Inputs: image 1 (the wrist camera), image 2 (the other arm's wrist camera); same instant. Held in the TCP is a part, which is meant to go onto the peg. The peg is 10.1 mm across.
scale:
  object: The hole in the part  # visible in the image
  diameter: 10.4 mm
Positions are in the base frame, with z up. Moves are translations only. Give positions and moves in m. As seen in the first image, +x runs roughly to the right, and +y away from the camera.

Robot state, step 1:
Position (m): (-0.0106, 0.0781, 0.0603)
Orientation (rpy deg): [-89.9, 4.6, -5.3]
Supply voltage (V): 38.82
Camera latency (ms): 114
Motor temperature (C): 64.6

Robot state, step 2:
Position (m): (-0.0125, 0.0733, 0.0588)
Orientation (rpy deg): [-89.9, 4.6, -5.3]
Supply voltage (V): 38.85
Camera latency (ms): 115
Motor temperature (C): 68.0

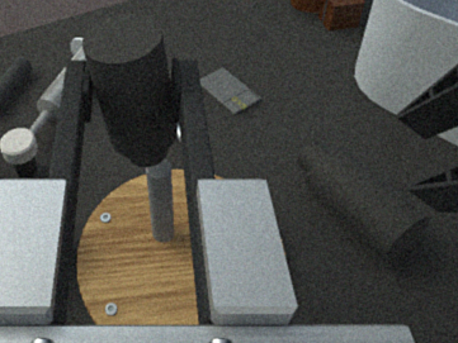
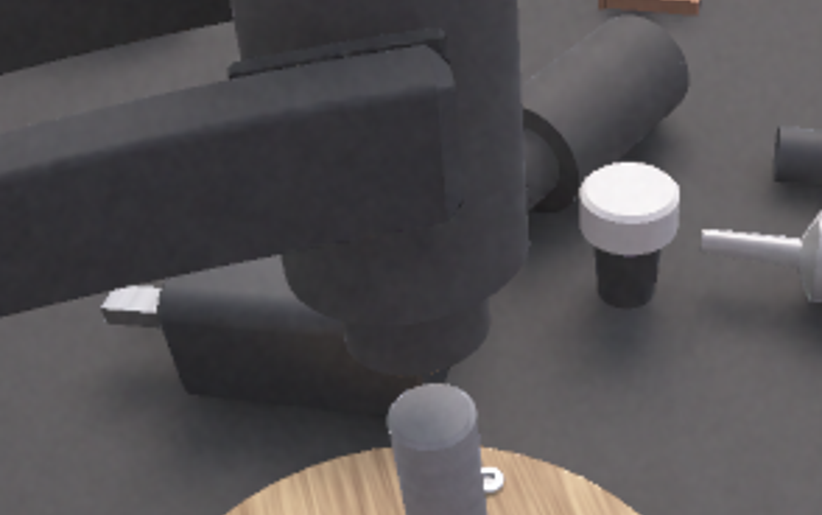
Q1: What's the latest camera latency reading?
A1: 115 ms
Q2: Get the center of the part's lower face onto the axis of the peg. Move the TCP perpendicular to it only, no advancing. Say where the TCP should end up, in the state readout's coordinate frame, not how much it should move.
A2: (-0.0088, 0.0730, 0.0588)
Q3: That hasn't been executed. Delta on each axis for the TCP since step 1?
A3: (-0.0019, -0.0048, -0.0015)
